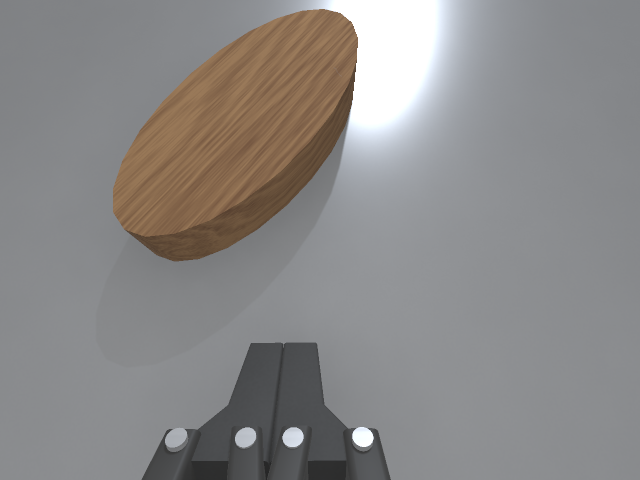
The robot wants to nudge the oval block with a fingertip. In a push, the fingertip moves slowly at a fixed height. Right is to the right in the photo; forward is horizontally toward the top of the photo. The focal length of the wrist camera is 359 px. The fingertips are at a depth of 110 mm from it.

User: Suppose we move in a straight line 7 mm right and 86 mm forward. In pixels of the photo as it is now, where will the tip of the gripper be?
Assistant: (309, 132)

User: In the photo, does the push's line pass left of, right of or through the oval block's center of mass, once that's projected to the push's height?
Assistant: Right of it

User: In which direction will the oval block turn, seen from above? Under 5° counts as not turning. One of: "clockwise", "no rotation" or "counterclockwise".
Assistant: counterclockwise
